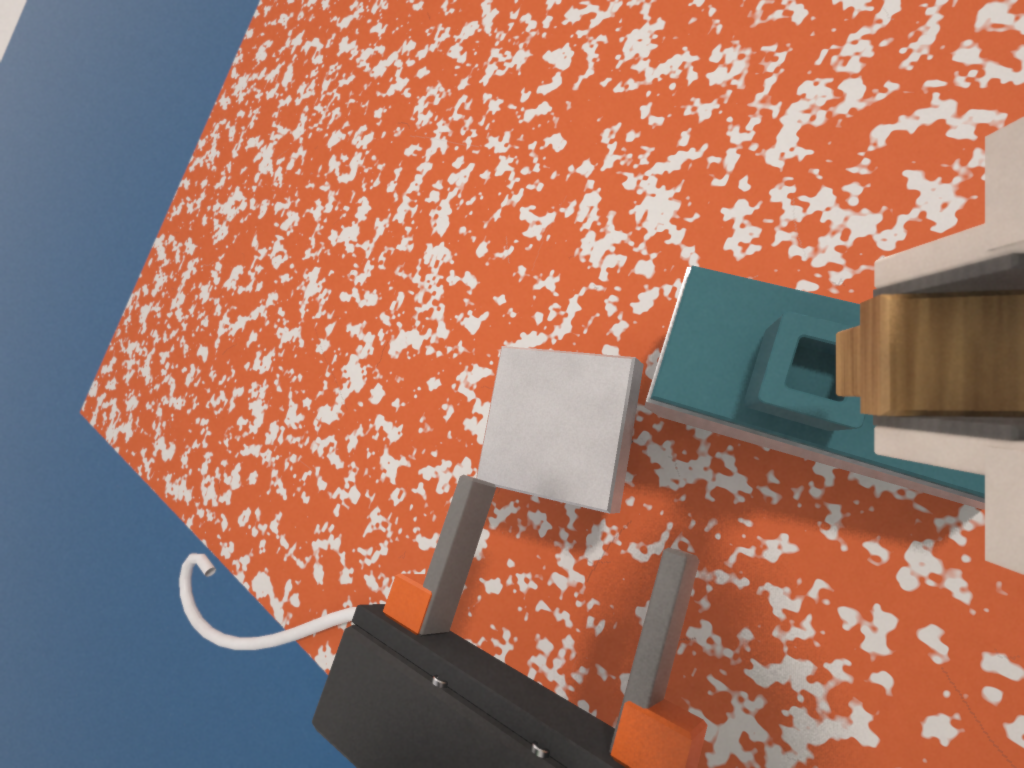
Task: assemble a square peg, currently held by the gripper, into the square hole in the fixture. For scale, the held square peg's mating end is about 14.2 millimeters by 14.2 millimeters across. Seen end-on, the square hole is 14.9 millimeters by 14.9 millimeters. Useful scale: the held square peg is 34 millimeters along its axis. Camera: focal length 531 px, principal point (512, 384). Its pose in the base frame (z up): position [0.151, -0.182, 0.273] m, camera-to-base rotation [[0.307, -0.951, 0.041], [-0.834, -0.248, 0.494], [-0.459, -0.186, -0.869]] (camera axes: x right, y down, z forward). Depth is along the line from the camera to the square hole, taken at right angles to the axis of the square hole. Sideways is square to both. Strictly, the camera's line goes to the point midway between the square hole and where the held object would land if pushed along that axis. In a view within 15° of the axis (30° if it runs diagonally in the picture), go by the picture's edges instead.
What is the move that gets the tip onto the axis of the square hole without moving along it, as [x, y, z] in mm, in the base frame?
[2.9, 1.3, 0.4]
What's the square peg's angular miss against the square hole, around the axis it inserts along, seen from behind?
17 degrees counterclockwise
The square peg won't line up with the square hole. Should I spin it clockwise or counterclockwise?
Spin it 17° clockwise.
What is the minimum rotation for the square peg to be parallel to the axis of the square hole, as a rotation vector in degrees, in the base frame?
[0, 6, 2]
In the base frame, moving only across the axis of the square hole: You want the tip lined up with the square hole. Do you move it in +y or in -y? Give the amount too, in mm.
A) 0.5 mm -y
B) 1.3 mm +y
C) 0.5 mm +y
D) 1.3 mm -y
B
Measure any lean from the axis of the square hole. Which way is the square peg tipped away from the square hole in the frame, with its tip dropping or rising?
rising
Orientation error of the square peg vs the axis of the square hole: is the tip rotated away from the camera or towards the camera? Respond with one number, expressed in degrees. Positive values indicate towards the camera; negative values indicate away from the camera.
-4
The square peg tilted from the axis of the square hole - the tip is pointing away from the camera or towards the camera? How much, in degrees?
Away, 4°
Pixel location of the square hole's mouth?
(822, 368)
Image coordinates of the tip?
(871, 363)
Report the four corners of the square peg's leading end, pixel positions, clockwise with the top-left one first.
(838, 335), (905, 333), (905, 393), (838, 392)
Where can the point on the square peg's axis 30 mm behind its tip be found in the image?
(943, 355)
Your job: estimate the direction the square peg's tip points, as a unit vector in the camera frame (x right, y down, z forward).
[0.26, 0.01, 0.97]
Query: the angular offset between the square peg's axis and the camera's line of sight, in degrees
19°
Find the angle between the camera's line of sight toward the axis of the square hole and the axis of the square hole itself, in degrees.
19°
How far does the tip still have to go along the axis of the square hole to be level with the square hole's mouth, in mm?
29.4 mm
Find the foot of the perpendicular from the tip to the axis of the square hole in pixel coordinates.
(868, 349)
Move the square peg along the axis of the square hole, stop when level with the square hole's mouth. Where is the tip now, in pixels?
(824, 380)
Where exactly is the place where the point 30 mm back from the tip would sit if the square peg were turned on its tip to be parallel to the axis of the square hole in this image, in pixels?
(950, 336)
